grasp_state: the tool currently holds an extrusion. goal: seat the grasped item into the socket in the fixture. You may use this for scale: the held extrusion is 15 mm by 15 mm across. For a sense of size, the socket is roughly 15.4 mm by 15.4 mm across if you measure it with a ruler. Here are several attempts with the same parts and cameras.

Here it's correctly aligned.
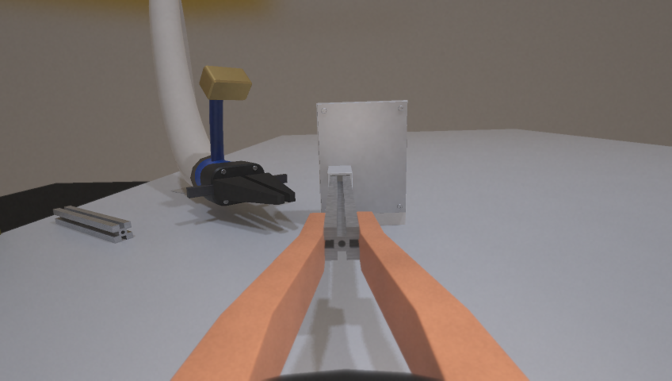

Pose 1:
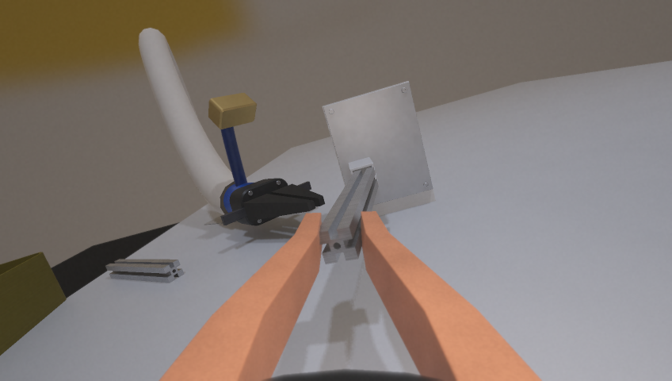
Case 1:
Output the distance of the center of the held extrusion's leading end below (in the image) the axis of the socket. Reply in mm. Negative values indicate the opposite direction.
-1.4
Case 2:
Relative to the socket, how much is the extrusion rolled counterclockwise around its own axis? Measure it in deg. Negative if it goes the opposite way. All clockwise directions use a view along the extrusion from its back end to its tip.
0
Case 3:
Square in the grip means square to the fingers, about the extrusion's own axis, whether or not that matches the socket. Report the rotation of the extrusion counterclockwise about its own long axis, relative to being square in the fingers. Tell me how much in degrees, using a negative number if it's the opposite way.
14
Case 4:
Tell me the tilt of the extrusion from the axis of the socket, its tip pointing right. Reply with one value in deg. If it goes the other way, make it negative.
11
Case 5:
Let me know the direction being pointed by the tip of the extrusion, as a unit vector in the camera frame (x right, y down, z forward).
[0.20, -0.28, 0.94]

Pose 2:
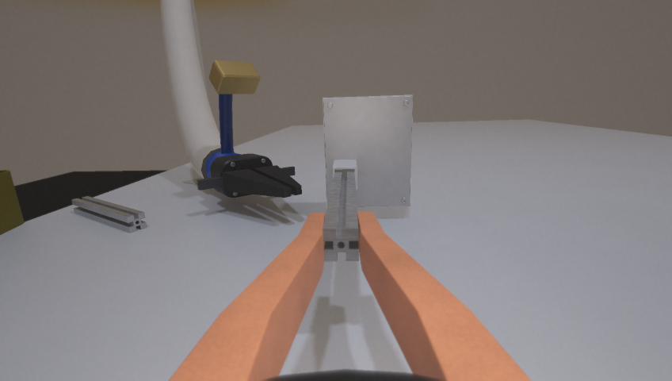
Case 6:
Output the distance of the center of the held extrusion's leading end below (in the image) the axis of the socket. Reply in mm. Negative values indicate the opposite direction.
0.0
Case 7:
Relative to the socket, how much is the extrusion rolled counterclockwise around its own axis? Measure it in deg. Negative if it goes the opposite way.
0
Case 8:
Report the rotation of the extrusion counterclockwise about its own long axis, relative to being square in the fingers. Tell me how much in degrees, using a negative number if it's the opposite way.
0
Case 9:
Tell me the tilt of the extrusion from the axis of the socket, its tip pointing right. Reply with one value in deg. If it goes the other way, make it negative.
0
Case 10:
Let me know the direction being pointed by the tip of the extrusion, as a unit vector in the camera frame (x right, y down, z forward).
[0.04, -0.25, 0.97]

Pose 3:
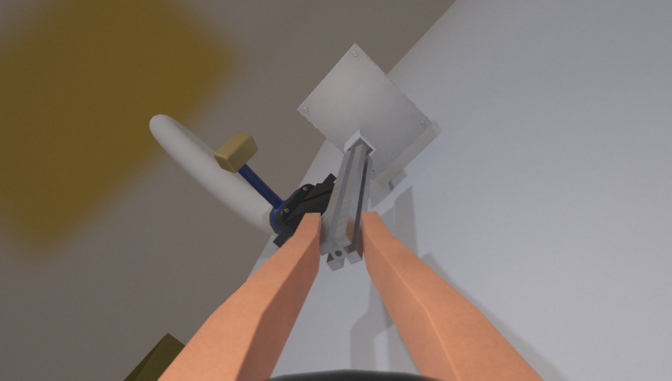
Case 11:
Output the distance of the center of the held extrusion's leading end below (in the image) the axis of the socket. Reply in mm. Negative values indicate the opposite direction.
-1.5
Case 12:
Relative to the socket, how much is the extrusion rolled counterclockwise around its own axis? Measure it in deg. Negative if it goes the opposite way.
-17
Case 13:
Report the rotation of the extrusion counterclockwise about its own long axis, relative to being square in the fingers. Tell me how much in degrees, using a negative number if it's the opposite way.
29
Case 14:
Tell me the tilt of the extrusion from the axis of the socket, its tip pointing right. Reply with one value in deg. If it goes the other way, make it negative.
5
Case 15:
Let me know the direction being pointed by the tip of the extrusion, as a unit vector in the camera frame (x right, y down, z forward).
[0.14, -0.44, 0.88]

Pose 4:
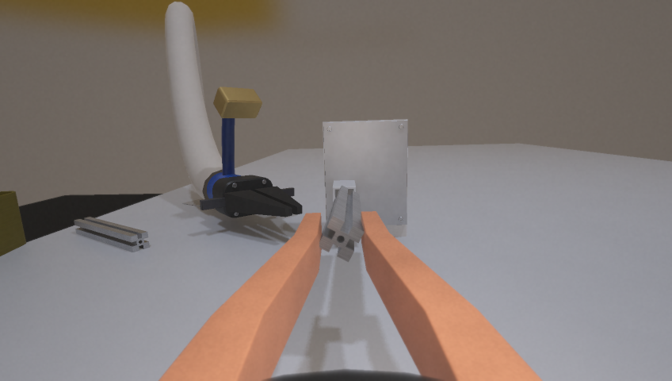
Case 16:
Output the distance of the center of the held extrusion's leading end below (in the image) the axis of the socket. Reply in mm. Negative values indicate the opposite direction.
-4.0
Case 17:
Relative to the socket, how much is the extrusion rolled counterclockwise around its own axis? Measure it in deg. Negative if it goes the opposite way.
-28
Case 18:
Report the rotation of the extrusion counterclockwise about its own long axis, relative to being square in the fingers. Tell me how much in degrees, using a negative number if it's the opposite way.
-28
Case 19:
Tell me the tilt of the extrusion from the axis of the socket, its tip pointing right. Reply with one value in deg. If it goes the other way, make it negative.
2
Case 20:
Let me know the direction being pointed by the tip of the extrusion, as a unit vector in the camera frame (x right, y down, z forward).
[0.06, -0.12, 0.99]

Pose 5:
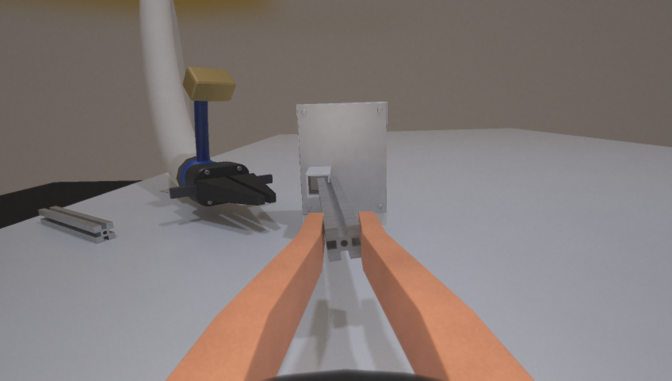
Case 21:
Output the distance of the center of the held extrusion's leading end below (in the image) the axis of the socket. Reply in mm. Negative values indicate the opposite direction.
-0.3
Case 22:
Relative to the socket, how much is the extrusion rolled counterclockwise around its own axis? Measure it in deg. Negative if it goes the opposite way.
5
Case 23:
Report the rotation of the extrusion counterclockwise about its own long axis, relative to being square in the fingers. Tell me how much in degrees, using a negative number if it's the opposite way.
5
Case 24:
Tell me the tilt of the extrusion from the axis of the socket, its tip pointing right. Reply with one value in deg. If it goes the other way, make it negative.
-5
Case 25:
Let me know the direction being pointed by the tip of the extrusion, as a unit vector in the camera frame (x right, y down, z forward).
[-0.08, -0.21, 0.97]

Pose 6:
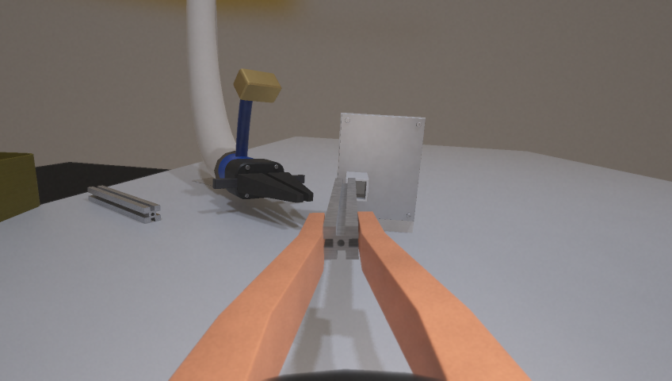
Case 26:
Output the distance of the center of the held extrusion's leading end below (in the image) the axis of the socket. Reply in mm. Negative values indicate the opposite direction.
-6.9
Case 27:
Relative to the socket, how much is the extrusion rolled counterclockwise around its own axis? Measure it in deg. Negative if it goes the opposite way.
5
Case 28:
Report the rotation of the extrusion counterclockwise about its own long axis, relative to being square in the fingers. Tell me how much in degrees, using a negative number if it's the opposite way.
0
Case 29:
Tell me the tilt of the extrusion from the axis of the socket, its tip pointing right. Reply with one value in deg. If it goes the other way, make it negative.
0
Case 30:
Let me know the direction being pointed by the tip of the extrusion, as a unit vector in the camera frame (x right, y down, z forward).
[0.05, -0.21, 0.98]
